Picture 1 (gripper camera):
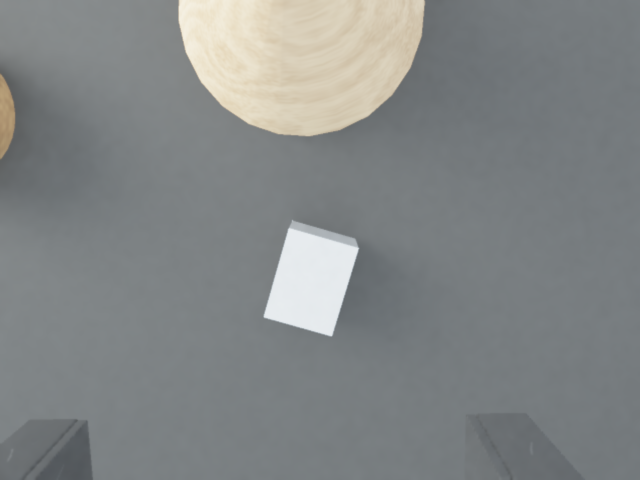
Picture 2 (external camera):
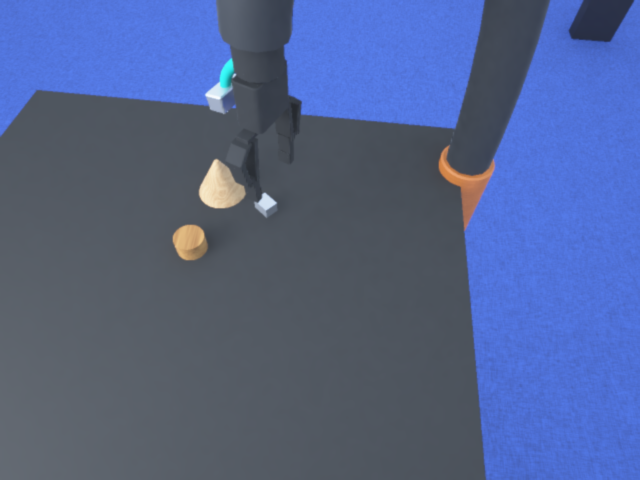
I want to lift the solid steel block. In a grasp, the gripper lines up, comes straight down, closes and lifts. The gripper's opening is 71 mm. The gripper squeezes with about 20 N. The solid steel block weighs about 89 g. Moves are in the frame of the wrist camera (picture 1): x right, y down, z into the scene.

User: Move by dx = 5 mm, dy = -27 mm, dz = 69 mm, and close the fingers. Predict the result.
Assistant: It's held firmly, and lifts cleanly.
